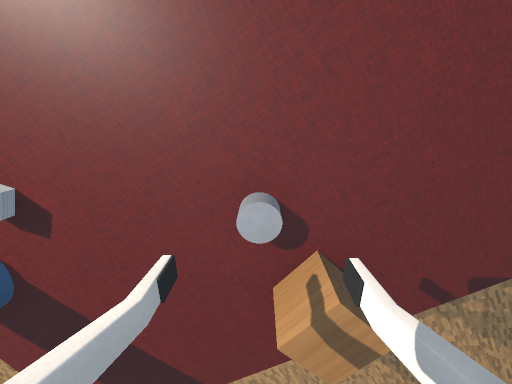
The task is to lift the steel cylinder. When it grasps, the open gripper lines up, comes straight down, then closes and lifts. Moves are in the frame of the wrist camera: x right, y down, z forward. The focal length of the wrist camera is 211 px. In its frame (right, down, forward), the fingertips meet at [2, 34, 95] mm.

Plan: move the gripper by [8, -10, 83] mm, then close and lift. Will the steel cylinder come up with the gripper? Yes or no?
Yes

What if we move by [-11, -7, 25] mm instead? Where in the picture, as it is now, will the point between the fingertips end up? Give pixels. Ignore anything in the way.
[239, 239]

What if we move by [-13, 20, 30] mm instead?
[235, 284]

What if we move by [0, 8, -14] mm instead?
[260, 301]

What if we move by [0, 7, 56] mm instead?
[258, 248]

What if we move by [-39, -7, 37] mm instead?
[196, 235]

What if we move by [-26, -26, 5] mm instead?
[203, 208]

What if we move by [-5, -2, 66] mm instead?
[251, 234]

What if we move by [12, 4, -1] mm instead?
[287, 278]
